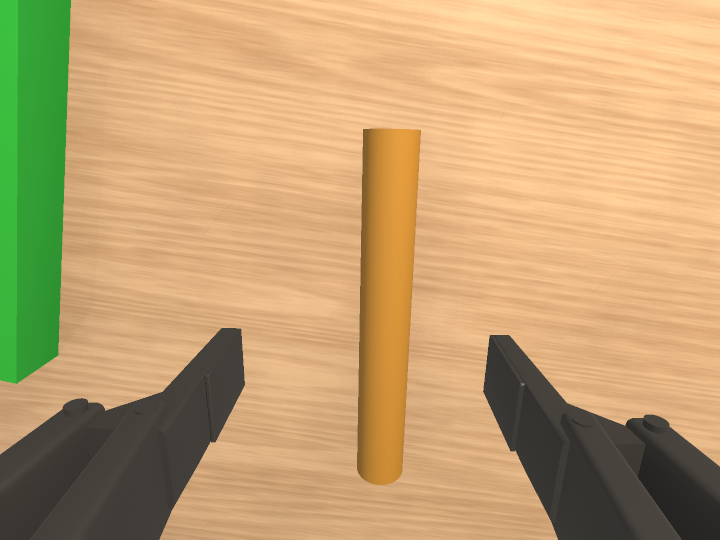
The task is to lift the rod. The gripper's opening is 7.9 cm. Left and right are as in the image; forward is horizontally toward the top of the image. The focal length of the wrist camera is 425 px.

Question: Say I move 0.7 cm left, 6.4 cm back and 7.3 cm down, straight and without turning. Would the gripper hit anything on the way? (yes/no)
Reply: no

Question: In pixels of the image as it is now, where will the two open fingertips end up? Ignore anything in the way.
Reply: (278, 399) and (426, 403)

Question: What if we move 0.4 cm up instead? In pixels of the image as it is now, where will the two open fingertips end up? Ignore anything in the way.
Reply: (240, 362) and (490, 369)

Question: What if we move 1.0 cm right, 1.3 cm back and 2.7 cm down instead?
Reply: (289, 353) and (490, 359)

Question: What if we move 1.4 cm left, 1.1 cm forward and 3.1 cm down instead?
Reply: (228, 294) and (432, 299)

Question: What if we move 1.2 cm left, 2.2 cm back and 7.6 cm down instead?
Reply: (264, 323) and (419, 327)

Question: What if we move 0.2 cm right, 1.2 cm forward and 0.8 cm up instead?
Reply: (239, 334) and (503, 341)

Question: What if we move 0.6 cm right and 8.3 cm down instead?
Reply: (300, 279) and (454, 283)

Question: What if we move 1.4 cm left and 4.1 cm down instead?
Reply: (238, 309) and (426, 314)

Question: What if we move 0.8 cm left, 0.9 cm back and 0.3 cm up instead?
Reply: (217, 387) and (459, 393)
